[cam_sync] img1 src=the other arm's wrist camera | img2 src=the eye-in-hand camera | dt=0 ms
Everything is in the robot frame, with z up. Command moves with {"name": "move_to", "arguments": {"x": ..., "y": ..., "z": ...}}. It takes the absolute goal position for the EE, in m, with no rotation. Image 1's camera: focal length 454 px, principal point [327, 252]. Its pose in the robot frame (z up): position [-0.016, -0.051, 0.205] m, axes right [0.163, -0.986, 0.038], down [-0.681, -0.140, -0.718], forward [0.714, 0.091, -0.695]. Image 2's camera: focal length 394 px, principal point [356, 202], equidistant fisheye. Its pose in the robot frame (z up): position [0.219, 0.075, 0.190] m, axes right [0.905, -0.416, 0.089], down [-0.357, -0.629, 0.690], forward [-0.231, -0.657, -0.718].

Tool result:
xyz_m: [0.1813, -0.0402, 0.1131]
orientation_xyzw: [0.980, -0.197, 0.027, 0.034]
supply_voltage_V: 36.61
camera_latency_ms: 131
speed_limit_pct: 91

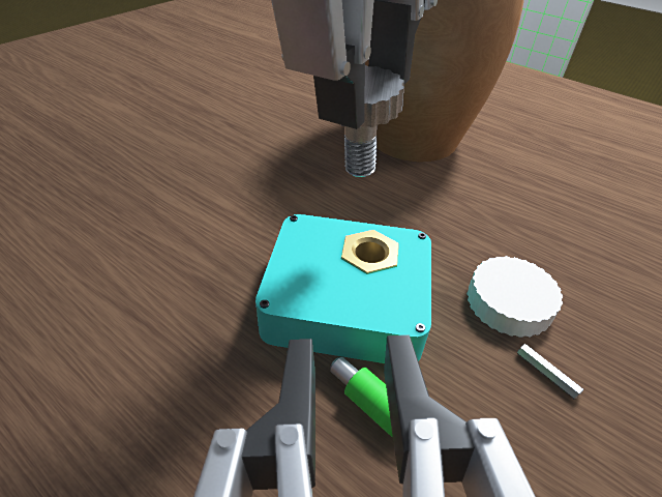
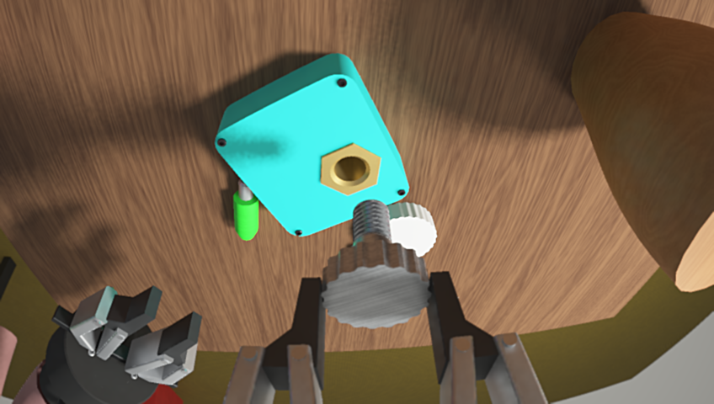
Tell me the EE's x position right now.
0.1813 m

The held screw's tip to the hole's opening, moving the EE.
{"name": "move_to", "arguments": {"x": 0.1704, "y": -0.0514, "z": 0.0675}}
